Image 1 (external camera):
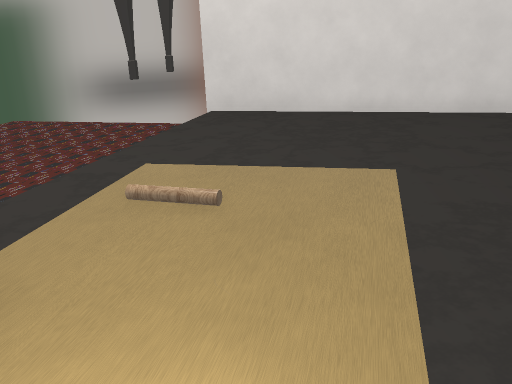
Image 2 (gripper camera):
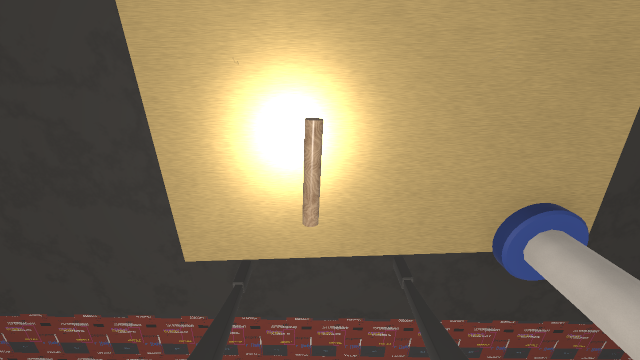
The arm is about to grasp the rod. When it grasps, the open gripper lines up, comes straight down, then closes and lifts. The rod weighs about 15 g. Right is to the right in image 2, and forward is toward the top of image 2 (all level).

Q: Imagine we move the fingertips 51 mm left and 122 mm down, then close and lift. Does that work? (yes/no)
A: no
